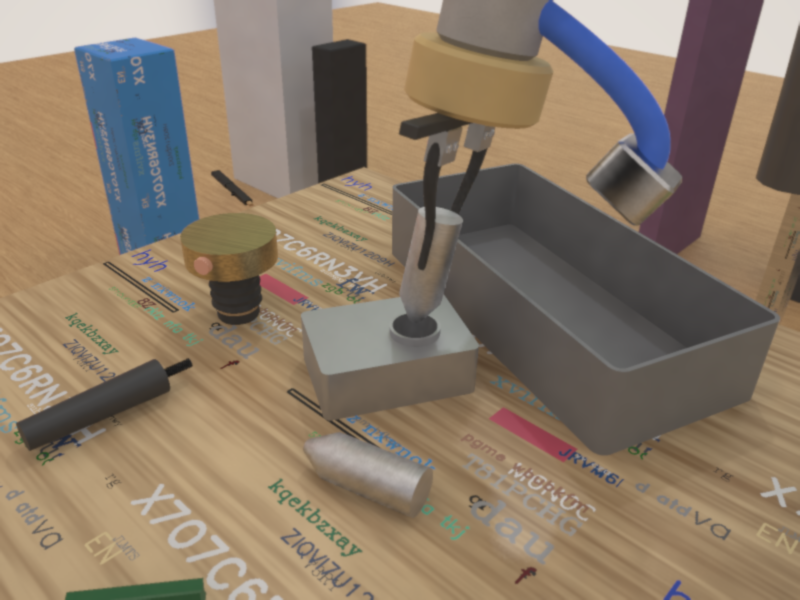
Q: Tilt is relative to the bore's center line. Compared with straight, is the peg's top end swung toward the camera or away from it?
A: The top end is swung away from the camera.
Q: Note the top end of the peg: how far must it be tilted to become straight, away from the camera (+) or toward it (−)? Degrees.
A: -5°
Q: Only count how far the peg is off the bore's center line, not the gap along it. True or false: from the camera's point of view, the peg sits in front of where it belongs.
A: False
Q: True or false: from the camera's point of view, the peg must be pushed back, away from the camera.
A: False
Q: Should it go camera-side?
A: Yes.
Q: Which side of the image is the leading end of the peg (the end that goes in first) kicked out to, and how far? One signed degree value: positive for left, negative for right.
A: 11°
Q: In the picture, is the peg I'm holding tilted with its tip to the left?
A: Yes
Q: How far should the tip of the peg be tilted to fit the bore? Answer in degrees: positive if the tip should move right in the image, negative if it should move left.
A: +11°
